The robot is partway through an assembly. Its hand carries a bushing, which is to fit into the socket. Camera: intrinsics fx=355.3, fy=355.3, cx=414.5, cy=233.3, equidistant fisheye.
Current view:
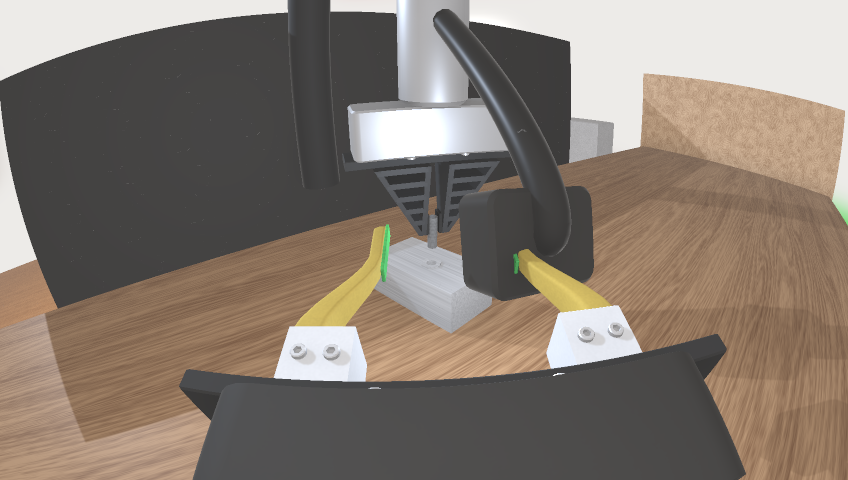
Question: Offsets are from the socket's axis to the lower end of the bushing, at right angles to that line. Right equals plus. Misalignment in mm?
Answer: 1.1 mm

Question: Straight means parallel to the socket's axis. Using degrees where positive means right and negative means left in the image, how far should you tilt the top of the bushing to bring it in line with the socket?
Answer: -3°

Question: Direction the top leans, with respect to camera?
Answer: Toward the camera.

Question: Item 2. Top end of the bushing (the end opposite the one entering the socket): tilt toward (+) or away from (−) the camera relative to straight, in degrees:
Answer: 7°

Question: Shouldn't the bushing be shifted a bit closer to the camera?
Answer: Yes

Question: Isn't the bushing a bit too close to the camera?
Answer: No
